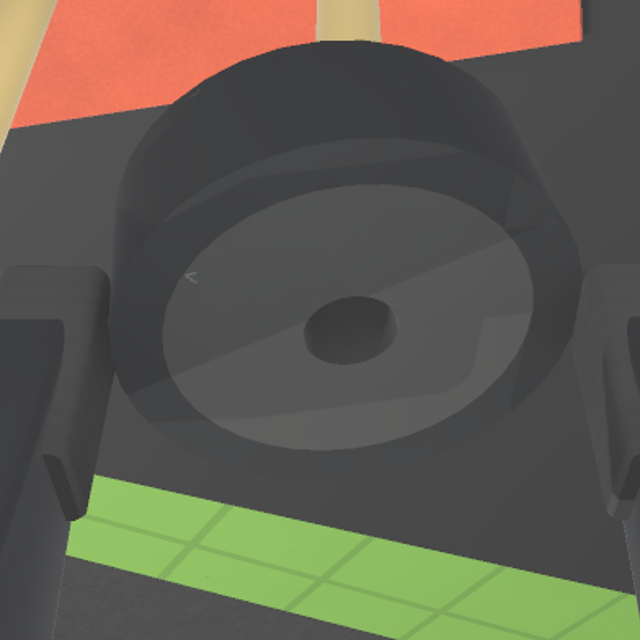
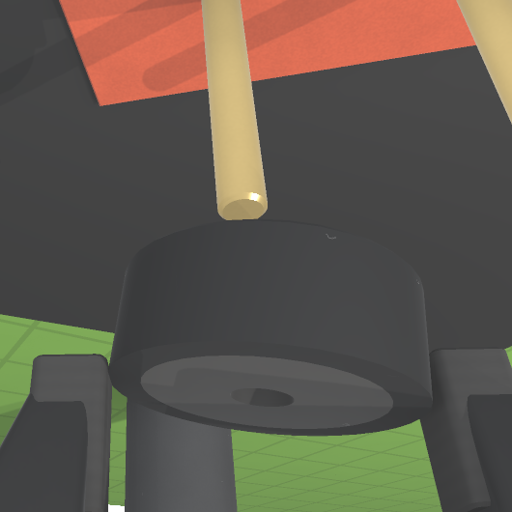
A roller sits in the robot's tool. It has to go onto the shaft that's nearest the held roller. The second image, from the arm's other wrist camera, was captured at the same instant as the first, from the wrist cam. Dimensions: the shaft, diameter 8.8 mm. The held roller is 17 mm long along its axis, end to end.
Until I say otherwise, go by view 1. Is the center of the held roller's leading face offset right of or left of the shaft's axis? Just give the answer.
Left
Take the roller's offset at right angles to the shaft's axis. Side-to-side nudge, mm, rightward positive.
3 mm
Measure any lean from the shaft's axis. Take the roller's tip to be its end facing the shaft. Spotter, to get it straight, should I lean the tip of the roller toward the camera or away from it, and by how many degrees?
Toward the camera, 5°
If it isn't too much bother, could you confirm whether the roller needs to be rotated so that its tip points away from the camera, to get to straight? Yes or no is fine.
No
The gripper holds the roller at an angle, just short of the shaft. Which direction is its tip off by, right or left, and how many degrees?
Left, 8 degrees
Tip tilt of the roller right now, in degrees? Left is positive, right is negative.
+8°
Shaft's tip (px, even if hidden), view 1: [349, 125]
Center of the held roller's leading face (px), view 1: [327, 218]
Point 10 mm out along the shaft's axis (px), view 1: [350, 181]
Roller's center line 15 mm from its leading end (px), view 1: [347, 315]
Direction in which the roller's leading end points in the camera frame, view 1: [-0.13, -0.60, 0.79]
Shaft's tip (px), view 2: [242, 211]
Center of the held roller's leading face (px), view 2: [267, 292]
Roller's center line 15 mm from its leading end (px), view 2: [262, 383]
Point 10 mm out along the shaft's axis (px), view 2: [248, 259]
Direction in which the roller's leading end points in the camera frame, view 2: [0.13, -0.87, 0.47]
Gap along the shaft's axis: 1.6 cm
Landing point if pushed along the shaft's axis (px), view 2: [257, 211]
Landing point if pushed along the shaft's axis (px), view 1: [328, 125]
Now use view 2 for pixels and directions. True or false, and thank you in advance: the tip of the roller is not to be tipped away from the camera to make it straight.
False
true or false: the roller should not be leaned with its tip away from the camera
false
